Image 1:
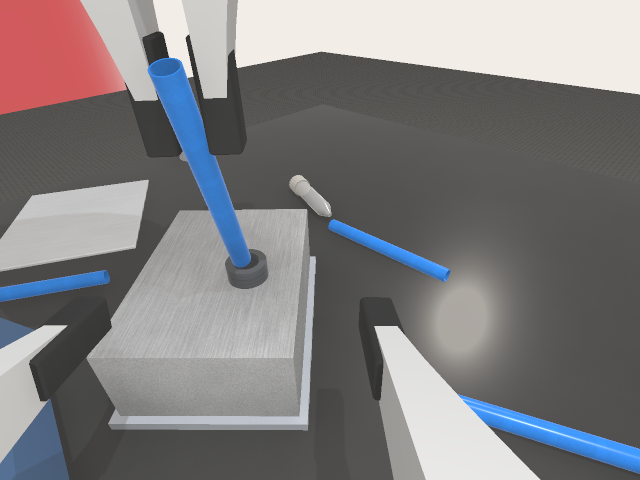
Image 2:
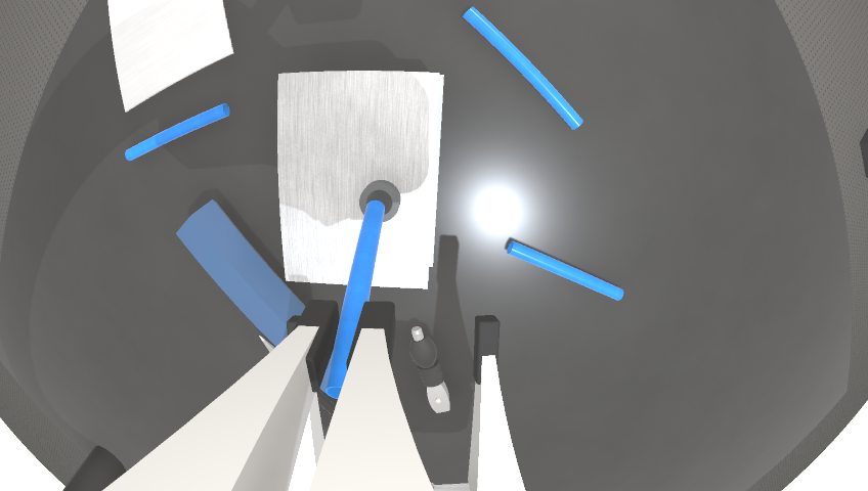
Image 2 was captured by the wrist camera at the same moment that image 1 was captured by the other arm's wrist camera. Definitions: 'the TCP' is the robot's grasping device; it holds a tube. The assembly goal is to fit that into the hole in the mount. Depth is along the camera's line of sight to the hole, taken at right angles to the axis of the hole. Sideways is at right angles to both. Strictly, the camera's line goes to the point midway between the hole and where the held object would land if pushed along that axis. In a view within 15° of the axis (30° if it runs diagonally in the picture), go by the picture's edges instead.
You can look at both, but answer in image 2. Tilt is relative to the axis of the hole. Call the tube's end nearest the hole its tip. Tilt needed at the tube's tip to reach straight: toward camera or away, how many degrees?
Away, 19°
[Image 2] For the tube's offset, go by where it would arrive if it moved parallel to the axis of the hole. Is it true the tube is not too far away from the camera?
No
